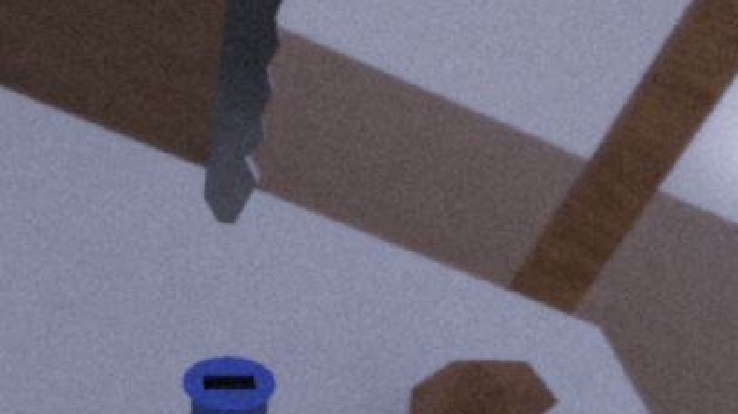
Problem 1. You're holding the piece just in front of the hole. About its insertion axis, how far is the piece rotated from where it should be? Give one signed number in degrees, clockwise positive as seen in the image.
+8.0°

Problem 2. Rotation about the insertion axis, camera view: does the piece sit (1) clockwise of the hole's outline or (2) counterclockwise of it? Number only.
1

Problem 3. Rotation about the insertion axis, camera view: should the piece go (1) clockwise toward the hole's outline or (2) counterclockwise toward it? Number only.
2

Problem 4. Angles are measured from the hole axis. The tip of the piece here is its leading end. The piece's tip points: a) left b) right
a

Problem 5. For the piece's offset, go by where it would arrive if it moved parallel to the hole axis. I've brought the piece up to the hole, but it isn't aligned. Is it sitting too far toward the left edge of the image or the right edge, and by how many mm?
The left edge, 1 mm

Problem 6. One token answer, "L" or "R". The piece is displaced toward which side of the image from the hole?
L

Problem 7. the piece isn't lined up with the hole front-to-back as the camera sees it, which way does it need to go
forward, toward the camera

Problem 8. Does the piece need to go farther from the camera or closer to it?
Closer to the camera, by 3 mm.

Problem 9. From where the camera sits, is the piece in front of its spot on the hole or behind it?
behind
